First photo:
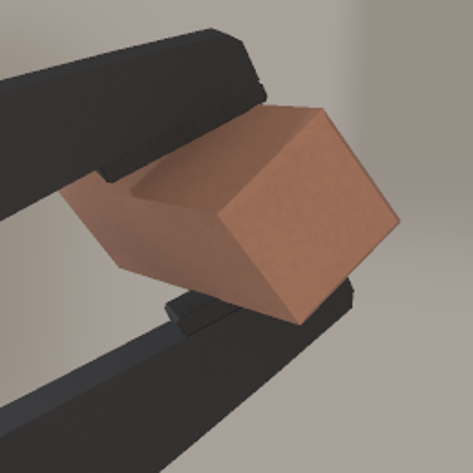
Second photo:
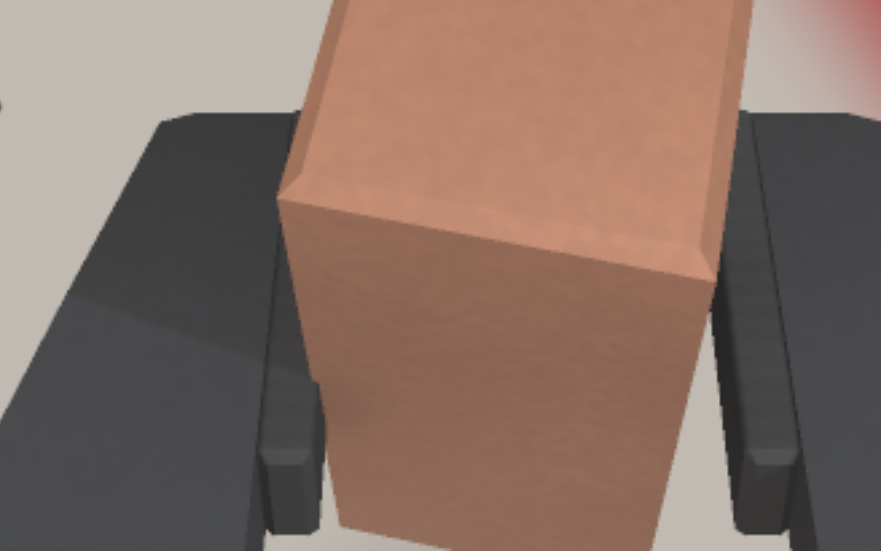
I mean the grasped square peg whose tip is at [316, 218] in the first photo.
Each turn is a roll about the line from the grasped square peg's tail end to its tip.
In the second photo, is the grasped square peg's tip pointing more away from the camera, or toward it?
away
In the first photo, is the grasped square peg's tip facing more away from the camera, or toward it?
toward
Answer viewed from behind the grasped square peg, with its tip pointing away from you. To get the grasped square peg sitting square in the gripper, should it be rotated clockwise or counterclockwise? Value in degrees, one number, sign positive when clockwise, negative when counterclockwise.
-11.4
